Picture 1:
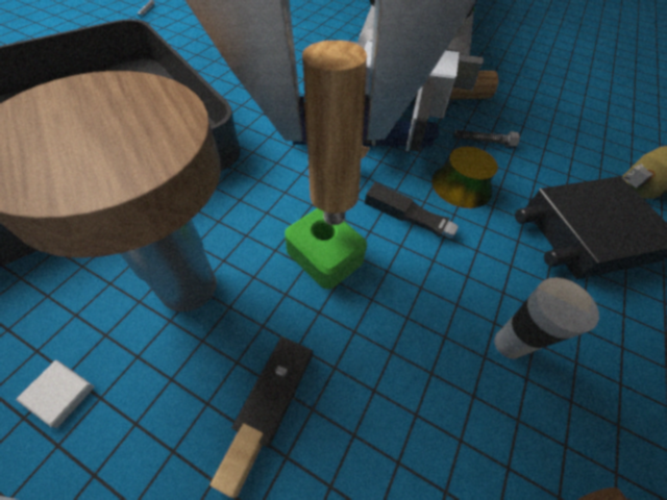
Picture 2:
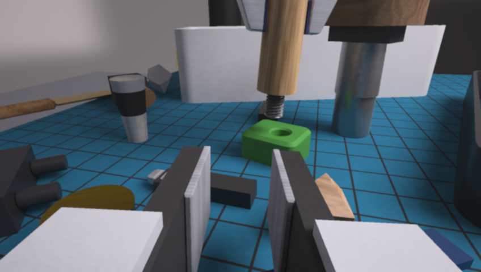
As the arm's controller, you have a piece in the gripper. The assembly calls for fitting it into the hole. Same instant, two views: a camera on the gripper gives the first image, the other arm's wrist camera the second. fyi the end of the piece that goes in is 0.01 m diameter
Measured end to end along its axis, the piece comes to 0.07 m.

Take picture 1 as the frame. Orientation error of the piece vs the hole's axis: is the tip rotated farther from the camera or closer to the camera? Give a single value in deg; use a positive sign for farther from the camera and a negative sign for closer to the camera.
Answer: -2
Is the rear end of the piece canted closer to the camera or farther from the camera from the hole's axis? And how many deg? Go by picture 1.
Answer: 2° farther
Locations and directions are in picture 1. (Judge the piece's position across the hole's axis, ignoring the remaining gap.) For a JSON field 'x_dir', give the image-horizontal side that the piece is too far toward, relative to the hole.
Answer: right
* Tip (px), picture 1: (334, 217)
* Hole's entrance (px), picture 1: (324, 230)
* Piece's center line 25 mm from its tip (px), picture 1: (334, 175)
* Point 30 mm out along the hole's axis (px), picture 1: (326, 184)
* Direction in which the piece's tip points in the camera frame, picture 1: [0.00, 0.59, 0.80]
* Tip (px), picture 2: (273, 115)
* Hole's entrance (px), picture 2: (280, 131)
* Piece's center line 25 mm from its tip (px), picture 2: (278, 68)
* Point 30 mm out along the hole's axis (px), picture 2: (283, 77)
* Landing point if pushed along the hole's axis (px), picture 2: (272, 132)
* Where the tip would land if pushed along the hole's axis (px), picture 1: (333, 231)
